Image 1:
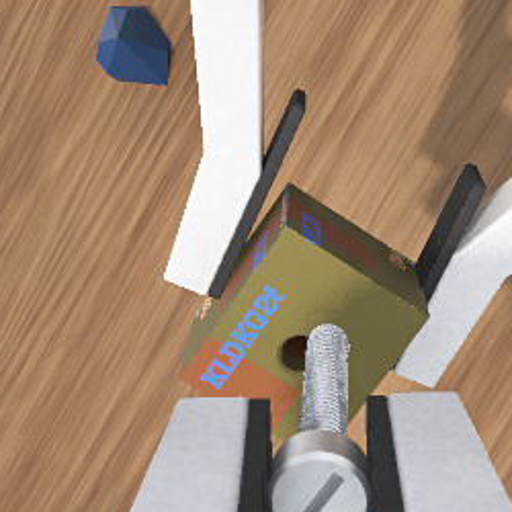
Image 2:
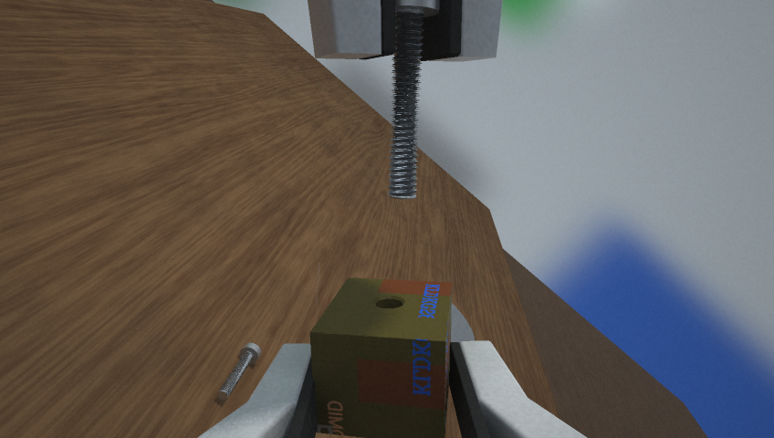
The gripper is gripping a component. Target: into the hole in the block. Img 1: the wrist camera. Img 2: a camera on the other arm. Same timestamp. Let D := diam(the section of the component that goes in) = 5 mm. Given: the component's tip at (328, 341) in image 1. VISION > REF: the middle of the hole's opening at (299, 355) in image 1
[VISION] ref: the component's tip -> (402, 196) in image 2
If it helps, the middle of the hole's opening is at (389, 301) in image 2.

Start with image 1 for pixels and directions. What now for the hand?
Swing the component's rear end 2.6 degrees to the right, pivoting on its tip. Move the component 4 mm to the left and 14 mm further from the camera. Then push it straight in.
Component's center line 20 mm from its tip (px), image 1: (323, 425)
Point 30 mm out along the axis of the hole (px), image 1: (298, 466)
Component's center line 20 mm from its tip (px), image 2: (406, 74)
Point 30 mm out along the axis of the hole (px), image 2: (386, 160)
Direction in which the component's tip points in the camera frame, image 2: [-0.03, 0.97, 0.23]
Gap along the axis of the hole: 25 mm
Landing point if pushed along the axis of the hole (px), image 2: (403, 333)
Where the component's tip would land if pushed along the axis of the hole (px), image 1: (324, 265)
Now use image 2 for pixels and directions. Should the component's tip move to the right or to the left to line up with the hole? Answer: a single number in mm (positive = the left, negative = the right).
3
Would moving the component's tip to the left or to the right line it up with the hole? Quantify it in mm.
3 mm left
